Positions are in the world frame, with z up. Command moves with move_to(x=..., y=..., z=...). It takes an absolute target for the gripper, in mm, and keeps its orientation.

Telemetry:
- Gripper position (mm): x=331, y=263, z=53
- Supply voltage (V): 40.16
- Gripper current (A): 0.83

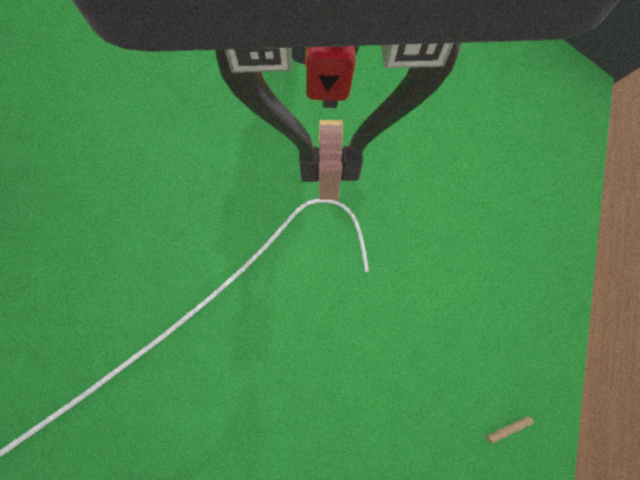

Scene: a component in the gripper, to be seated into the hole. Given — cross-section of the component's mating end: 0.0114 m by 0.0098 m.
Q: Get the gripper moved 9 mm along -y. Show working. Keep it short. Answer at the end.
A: Now at x=331, y=263, z=53
Move by x=0, y=-9, z=0
x: 331 + 0 = 331
y: 263 - 9 = 254
z: 53 + 0 = 53
Answer: move_to(x=331, y=254, z=53)
